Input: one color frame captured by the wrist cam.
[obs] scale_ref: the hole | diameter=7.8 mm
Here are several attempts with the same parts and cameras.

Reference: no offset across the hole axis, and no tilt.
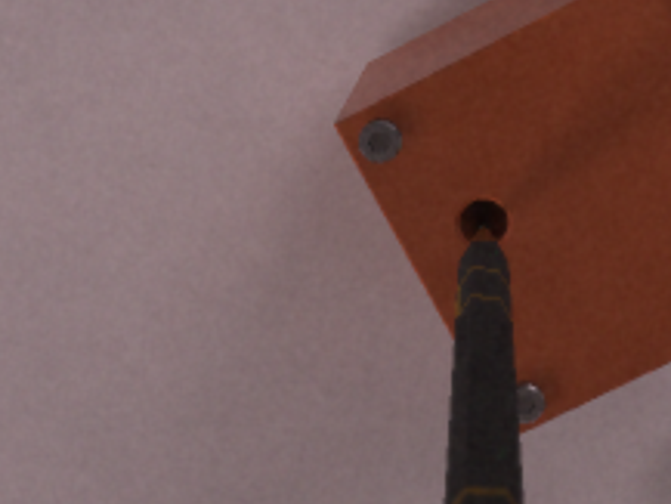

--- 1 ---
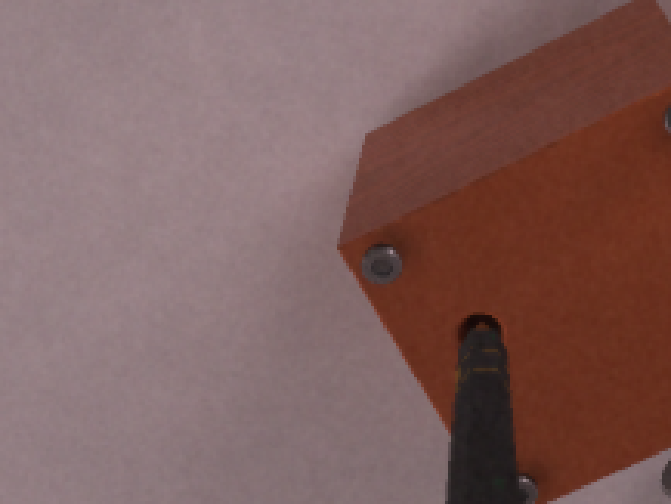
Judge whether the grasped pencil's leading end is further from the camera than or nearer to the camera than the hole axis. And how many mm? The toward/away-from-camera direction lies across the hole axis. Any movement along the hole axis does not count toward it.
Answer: 7 mm nearer

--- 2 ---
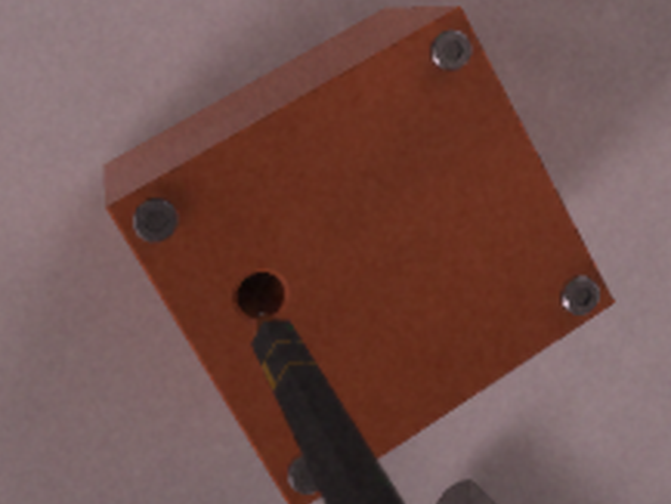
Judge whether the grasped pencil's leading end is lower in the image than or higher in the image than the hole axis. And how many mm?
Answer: 1 mm lower

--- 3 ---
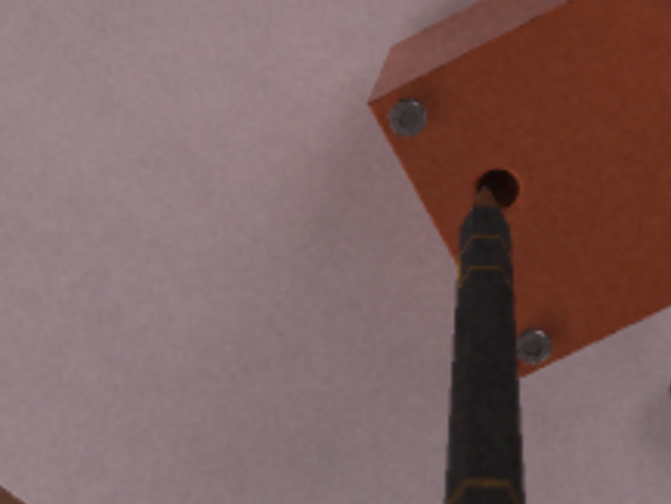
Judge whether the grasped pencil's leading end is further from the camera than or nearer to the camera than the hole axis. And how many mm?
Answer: 9 mm nearer

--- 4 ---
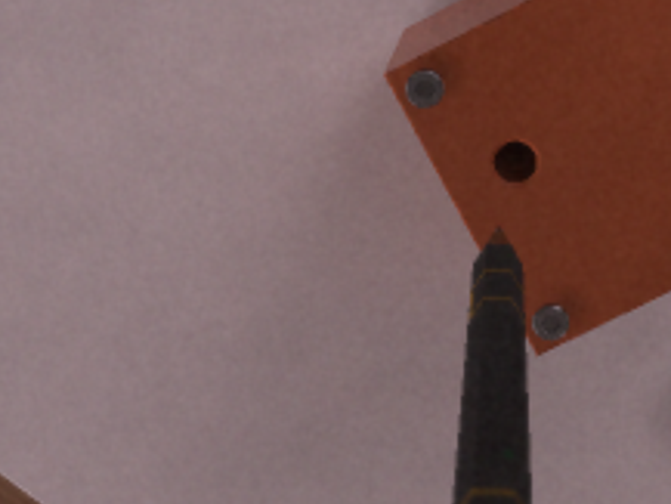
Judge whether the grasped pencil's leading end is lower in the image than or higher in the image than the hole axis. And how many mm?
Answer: 4 mm lower

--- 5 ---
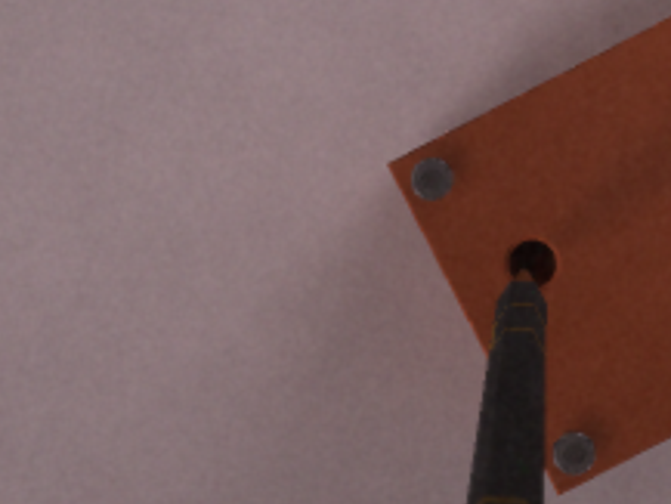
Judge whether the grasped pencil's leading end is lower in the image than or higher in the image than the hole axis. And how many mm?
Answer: 1 mm lower

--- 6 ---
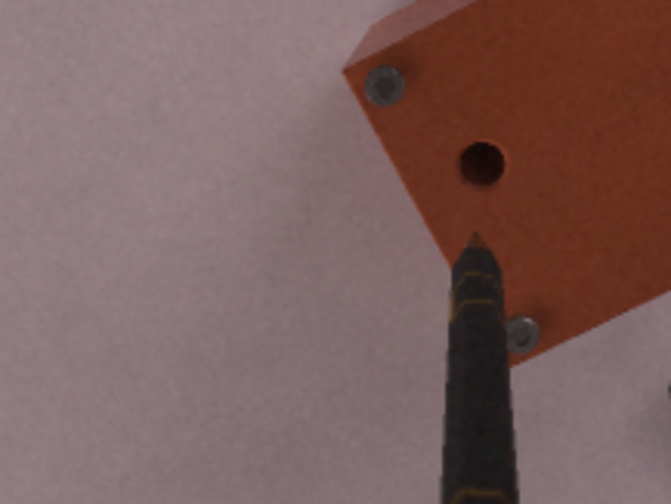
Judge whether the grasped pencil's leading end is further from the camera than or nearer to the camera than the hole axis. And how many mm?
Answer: 7 mm further

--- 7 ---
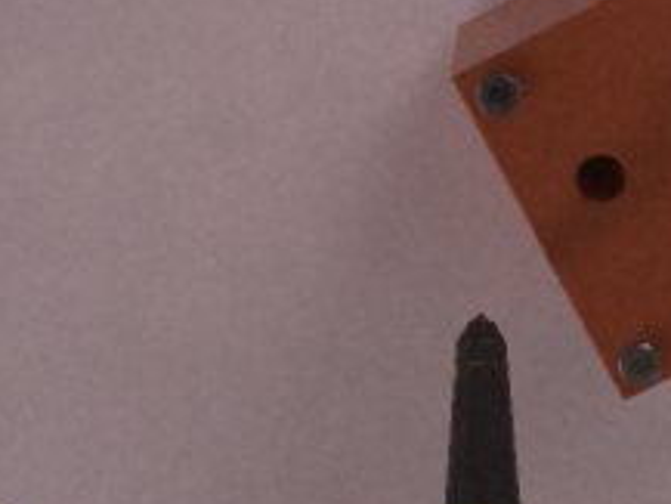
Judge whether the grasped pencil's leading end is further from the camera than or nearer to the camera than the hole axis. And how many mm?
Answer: 19 mm further
